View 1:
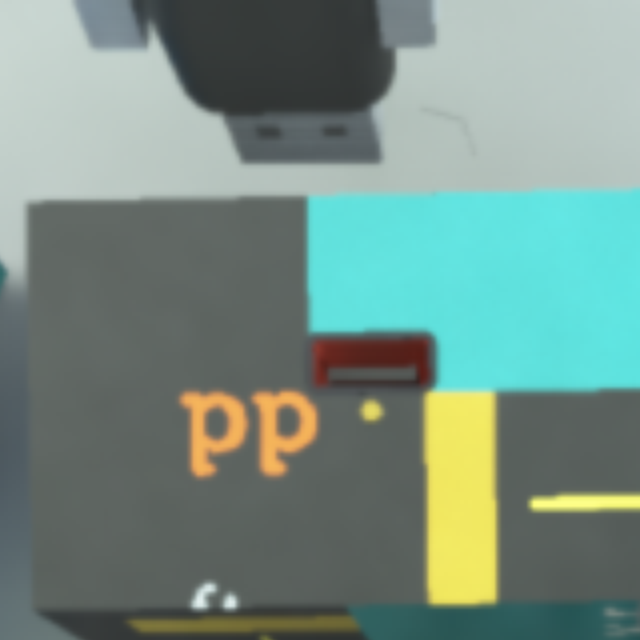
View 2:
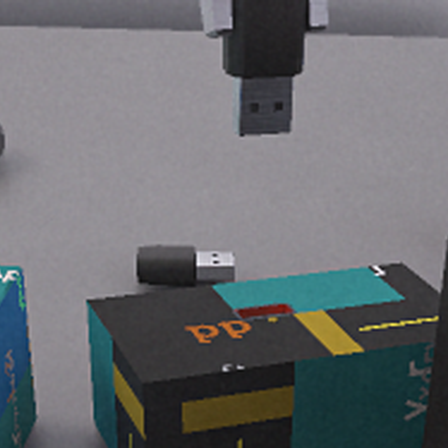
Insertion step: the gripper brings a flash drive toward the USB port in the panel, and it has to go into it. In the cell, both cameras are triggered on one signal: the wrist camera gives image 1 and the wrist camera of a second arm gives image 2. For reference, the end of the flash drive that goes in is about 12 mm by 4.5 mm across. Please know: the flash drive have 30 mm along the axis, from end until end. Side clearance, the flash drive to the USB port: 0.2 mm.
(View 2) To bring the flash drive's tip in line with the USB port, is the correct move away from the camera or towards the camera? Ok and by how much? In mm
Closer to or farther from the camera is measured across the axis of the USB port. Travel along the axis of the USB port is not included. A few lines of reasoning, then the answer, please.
View 2: leading end at [261, 131], USB port at [264, 311]
View 1: leading end at [312, 138], USB port at [371, 362]
Let g be the gap along the axis, d the offset away from view 2's camera, and s the offset to the right in view 2
s ≈ -1.7 mm
In view 2 it looks 37.5 mm out along the axis: 0.92 g + 0.4 d = 37.5
In view 1 it looks 1.7 mm across the axis (right is positive): 0.65 d + 0.76 s = 1.7
Solving: g = 38.8 mm, d = 4.6 mm
Final answer: 4.6 mm towards
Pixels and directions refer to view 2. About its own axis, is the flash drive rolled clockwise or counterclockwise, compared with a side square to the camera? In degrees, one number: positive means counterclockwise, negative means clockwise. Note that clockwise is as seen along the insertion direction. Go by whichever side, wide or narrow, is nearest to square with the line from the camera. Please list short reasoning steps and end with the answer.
Across its leading end, its midline runs from [235, 133] to [287, 130]
Square to the camera, that would run from [233, 130] to [289, 133]
So it's rolled about 21° counterclockwise
Final answer: 21
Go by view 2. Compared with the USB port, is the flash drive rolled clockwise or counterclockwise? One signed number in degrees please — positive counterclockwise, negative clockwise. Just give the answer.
-1
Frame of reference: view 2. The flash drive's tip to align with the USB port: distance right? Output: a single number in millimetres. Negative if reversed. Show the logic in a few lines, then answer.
Leading end at [261, 131], USB port at [264, 311]
Gap along the axis ≈ 38.9 mm
Pushed straight in, it lands at [257, 303]
Its miss has a component of 7.5 px left
Scale that way ≈ 4.31 px/mm
Offset = 7.5 / 4.31 = 1.7 mm
Final answer: 1.7
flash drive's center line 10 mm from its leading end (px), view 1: [291, 74]
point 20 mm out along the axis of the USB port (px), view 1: [344, 287]
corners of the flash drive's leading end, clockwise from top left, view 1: [241, 112], [384, 110], [384, 164], [241, 165]
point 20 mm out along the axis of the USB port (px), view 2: [267, 226]
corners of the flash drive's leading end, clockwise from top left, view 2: [231, 130], [283, 127], [291, 133], [239, 136]
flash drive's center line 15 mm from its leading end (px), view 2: [263, 57]
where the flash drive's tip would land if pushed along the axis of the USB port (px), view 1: [371, 317]
